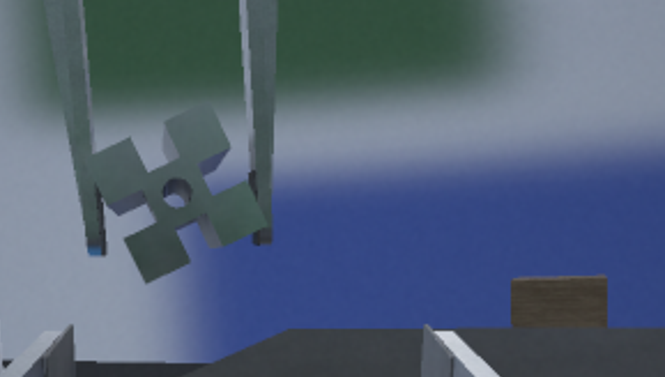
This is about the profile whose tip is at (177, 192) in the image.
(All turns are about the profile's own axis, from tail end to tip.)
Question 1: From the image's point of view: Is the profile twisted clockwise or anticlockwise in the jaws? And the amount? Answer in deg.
22° anticlockwise

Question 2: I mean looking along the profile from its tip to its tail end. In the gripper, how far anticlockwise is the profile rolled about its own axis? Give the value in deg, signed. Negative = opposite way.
+22

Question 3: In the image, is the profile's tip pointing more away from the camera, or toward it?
Toward

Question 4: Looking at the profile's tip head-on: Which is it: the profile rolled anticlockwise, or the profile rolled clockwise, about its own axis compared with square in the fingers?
Anticlockwise
